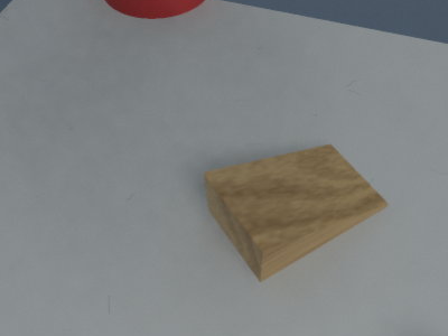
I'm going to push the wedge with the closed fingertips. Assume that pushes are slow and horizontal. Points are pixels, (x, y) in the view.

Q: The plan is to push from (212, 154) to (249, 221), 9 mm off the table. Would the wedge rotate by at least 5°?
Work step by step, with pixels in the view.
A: In the view, it goes mostly down.
The center of mass is at (282, 207).
The push's line passes left of the center of mass.
Pushing down, left of the center of mass, turns it counterclockwise.
Answer: Yes
